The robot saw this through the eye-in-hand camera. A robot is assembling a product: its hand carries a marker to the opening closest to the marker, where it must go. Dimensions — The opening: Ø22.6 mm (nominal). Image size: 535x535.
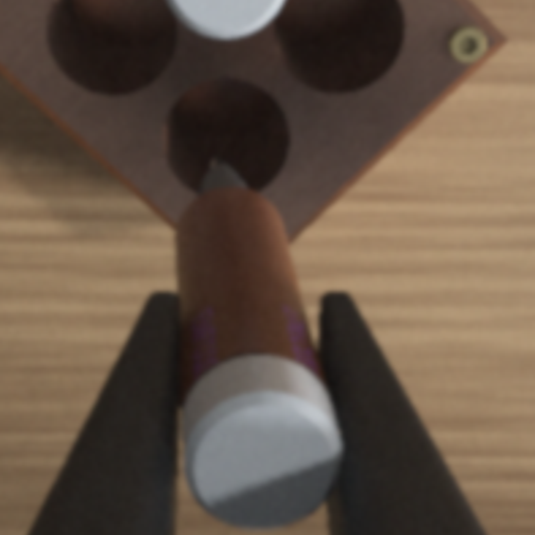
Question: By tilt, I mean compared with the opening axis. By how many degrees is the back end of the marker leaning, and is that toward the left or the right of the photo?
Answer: 3°, toward the right.
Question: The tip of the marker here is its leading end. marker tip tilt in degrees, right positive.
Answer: -3
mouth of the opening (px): (226, 140)
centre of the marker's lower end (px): (217, 161)
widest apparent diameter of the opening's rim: 128 px
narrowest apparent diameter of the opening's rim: 122 px
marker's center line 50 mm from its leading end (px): (234, 274)
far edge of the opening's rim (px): (226, 200)
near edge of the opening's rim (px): (226, 77)
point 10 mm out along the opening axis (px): (226, 157)
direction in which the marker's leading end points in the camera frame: [-0.05, -0.34, 0.94]
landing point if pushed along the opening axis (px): (218, 143)
